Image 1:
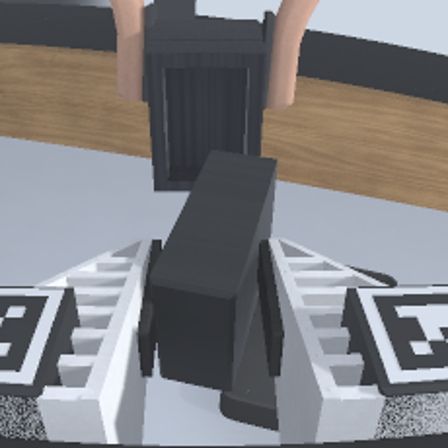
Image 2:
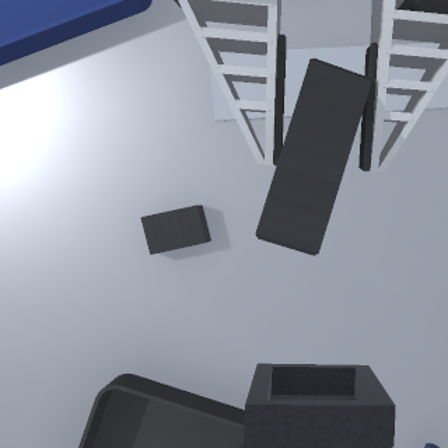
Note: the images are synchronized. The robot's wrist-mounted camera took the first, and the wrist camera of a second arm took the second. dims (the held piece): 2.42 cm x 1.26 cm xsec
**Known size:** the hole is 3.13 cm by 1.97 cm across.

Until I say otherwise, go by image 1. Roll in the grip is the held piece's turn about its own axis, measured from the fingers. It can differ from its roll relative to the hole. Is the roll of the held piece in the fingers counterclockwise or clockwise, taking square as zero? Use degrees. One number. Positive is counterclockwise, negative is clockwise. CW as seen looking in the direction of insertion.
0
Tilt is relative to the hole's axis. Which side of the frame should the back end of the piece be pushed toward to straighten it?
Right
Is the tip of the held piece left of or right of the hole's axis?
Right
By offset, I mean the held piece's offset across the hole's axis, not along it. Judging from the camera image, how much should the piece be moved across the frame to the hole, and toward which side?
7 mm toward the left
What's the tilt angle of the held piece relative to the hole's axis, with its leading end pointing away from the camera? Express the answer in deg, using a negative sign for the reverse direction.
+1
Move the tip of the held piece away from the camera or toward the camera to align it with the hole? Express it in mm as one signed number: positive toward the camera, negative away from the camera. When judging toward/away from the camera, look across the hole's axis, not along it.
+2
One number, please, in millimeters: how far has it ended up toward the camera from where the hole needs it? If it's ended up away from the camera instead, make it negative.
-2 mm
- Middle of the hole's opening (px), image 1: (205, 127)
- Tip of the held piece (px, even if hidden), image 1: (242, 203)
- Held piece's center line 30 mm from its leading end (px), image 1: (203, 312)
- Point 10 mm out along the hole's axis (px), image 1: (205, 149)
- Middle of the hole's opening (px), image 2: (317, 381)
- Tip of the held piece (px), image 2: (286, 247)
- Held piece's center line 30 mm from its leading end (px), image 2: (328, 112)
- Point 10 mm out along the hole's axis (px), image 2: (319, 334)
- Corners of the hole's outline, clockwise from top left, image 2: (272, 366), (355, 367), (373, 400), (266, 399)
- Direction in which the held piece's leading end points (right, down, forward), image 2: [-0.29, 0.96, -0.03]
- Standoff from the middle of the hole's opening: 28 mm
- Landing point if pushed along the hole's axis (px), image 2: (281, 379)
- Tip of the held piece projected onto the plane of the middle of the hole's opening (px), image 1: (237, 132)
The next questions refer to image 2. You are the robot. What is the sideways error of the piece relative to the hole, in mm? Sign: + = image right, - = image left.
-8 mm
